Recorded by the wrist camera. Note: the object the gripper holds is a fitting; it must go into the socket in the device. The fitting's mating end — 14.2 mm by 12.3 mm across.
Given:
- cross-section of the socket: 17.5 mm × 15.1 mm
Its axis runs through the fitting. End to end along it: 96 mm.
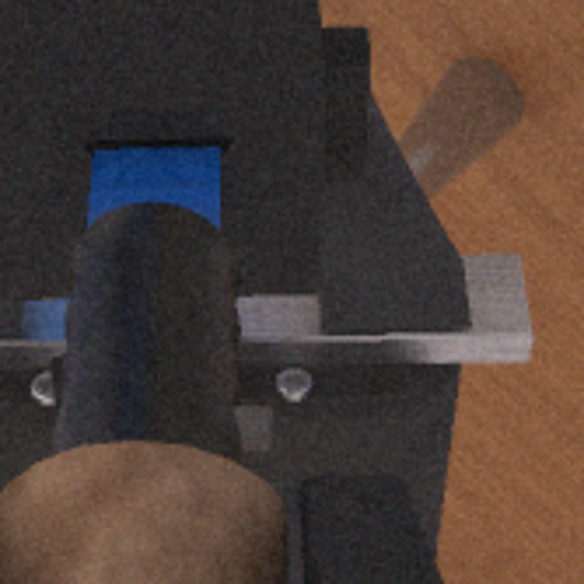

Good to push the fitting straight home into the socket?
Yes. It's lined up and straight, so guide it straight in.
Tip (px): [159, 176]
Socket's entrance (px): [159, 175]
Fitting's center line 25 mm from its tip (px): [152, 330]

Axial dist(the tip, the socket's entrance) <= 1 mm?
Yes
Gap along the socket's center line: 0.1 mm
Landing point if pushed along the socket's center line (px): [159, 175]
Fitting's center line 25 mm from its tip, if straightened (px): [152, 330]
